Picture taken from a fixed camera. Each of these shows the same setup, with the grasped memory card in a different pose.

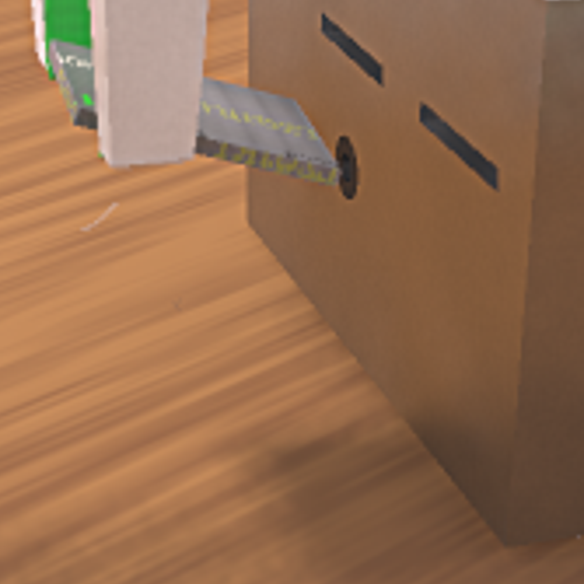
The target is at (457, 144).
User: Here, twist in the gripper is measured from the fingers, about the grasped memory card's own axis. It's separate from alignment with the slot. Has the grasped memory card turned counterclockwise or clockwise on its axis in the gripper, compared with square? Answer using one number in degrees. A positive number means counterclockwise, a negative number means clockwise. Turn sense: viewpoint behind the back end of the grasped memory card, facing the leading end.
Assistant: -0.9

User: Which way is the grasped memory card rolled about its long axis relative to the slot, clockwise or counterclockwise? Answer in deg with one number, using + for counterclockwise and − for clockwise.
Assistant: -1.0

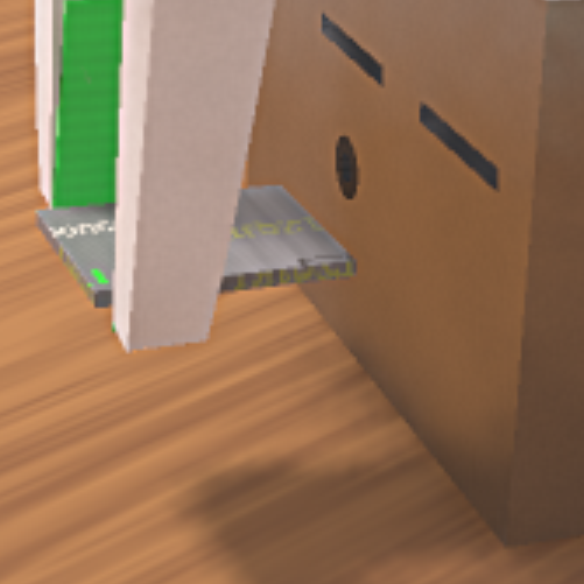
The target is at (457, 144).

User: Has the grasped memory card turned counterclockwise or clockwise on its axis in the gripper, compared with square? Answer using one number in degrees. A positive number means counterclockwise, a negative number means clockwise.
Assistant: 9.2

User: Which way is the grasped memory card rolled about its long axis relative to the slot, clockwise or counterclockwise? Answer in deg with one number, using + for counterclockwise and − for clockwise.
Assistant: -0.5

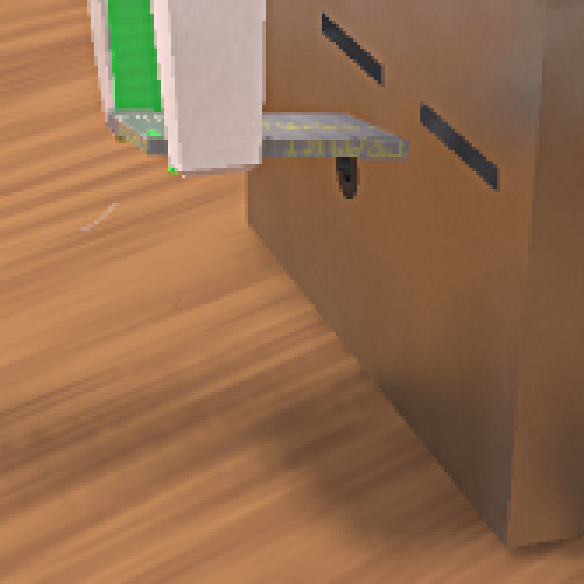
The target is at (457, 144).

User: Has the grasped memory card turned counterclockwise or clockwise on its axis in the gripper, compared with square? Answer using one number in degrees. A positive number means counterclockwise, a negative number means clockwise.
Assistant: -0.1

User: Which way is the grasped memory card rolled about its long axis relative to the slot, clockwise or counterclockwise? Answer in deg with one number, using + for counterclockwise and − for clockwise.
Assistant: 12.1

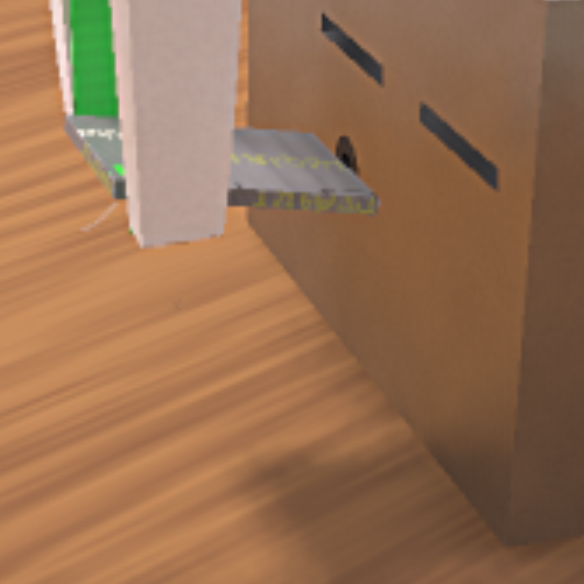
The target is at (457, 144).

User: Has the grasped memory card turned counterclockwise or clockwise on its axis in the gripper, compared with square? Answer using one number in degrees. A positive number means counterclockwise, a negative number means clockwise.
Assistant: 7.4

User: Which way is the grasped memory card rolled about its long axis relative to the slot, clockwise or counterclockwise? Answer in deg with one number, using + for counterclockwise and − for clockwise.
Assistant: 2.0

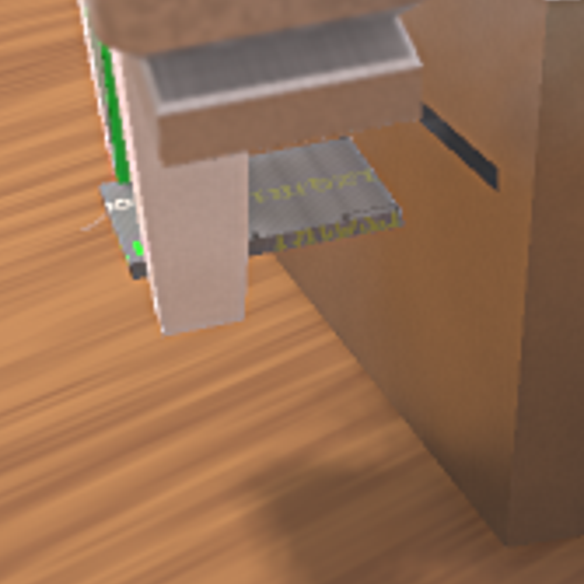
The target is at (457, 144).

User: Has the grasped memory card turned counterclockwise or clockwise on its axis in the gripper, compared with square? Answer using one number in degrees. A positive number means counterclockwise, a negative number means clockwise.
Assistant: 19.0

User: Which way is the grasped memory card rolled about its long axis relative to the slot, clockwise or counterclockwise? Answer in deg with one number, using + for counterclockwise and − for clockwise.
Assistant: 0.7

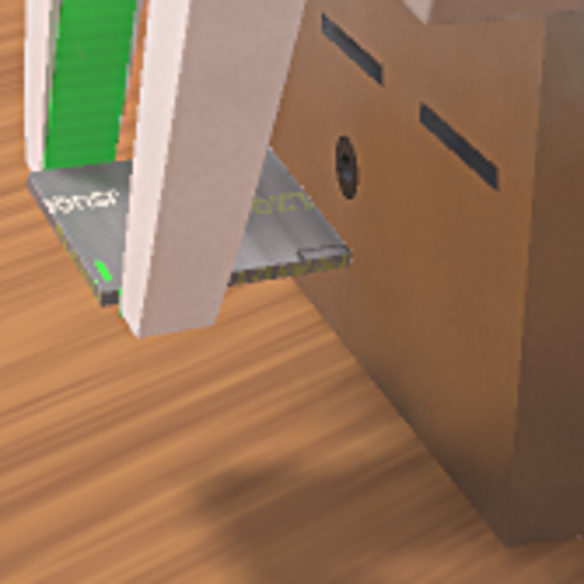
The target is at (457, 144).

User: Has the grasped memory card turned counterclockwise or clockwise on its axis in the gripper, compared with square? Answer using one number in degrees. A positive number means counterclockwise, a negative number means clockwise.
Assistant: 0.0

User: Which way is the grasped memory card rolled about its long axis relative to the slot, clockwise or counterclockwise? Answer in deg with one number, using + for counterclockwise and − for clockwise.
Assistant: -13.8

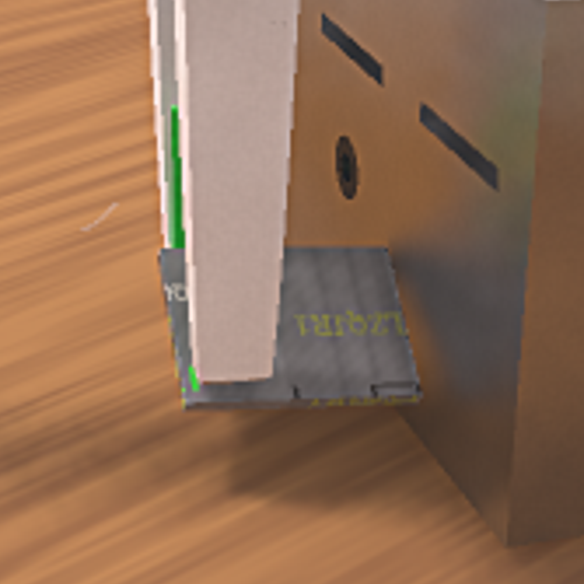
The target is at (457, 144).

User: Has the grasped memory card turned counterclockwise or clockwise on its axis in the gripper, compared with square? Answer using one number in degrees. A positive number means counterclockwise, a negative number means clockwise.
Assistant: -30.8

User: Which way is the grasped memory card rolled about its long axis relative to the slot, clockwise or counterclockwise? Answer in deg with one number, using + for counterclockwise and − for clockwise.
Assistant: -31.3

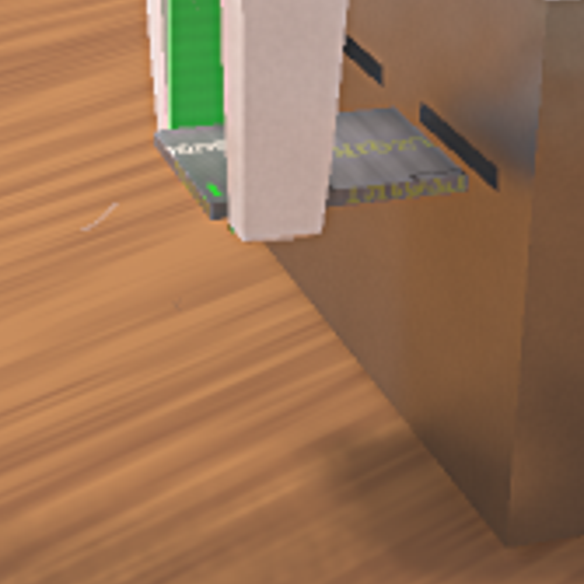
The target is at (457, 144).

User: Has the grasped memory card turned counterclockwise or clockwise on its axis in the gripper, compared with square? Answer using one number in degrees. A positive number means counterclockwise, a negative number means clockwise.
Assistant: 0.0

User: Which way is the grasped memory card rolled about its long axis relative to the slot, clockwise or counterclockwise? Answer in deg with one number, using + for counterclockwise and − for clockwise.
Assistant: 0.0
